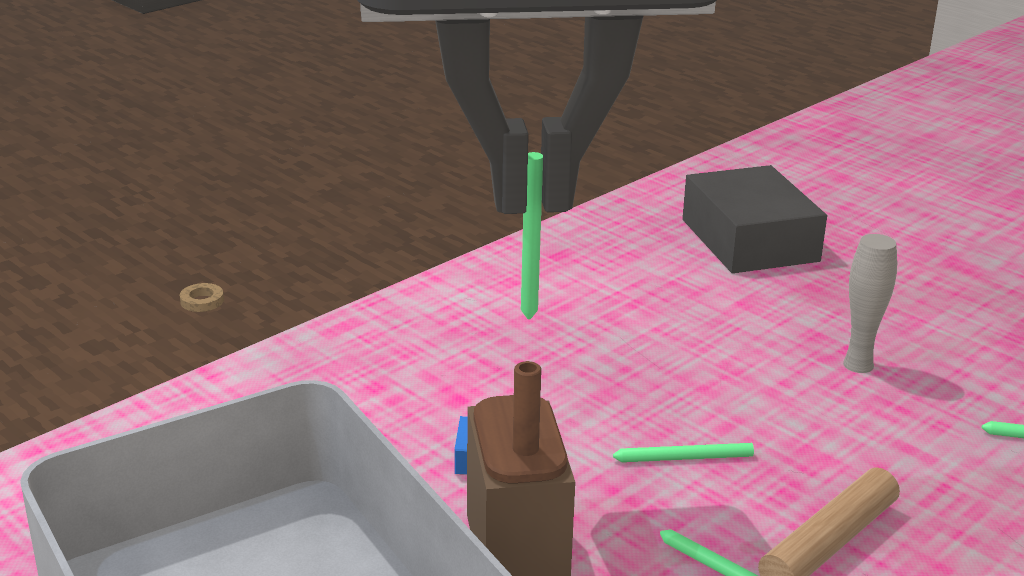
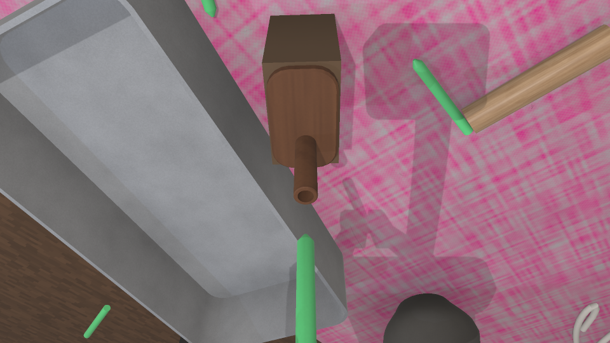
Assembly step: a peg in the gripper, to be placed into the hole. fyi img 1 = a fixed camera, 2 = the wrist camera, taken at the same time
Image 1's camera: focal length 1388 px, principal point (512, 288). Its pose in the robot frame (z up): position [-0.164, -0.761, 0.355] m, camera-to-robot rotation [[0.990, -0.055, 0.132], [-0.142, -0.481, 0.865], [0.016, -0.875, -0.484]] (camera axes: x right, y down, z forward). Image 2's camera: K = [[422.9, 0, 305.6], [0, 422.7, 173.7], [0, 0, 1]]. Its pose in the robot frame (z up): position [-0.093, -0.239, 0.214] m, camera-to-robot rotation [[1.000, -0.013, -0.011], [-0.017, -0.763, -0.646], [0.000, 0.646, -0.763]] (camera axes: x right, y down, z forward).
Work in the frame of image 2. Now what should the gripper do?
It's lined up and straight, so push it straight in.
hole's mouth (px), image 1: (527, 367)
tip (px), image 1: (529, 318)
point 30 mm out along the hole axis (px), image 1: (529, 293)
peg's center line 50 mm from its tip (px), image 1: (533, 186)
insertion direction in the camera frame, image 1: [-0.02, 0.87, 0.48]
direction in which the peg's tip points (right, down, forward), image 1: [-0.02, 0.87, 0.49]
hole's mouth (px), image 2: (305, 196)
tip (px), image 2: (305, 235)
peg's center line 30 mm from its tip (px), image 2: (305, 310)
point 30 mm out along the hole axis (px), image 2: (305, 257)
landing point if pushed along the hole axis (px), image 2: (305, 196)
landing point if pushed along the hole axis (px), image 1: (527, 367)
